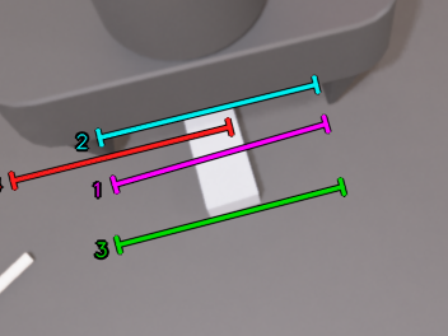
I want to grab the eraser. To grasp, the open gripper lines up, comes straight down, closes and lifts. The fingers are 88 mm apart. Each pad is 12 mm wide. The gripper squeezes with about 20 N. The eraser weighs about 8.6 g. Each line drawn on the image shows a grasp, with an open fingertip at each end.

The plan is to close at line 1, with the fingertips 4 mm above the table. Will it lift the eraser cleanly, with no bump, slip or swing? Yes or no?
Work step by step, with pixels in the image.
Open fingertips: (114, 184) and (326, 124)
Way in: clear.
The fingers overlap it by 7 mm from their tips.
Width at the pads: 19 mm
Once gripped, the pads press on it head-on.
Weight: about 8.6 g
Center of mass: (218, 148), 2 mm horizontally from the middle of where it's gripped
The pads can hold that.
Answer: Yes
